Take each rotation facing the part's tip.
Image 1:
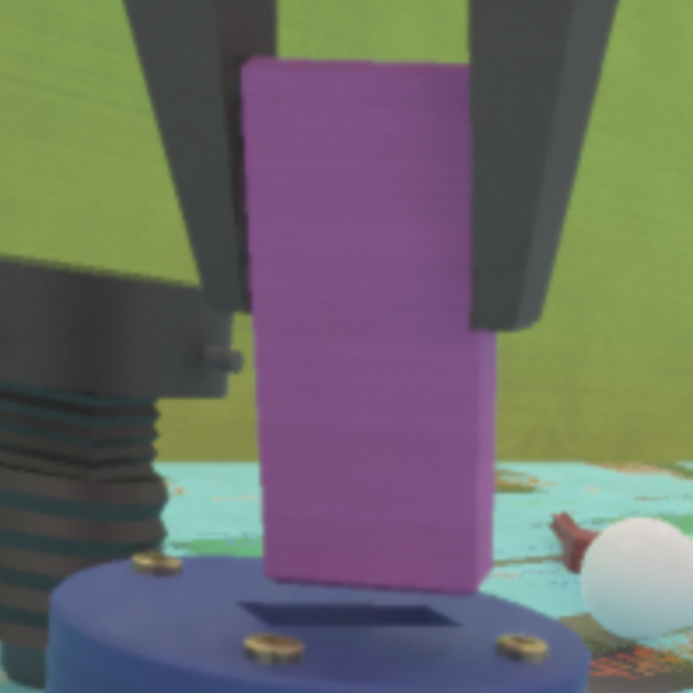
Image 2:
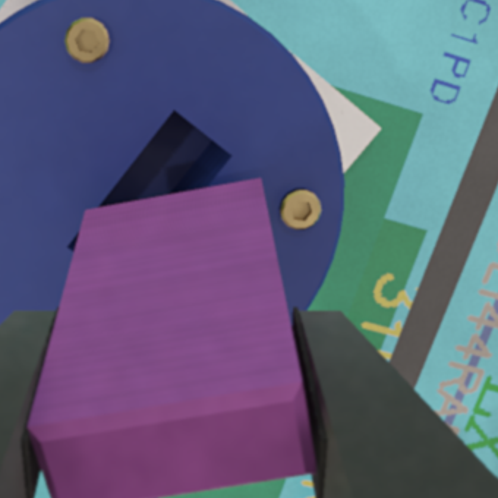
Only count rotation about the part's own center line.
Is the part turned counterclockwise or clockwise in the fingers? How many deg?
11.0° clockwise
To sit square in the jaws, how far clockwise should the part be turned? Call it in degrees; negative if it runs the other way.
-11.0
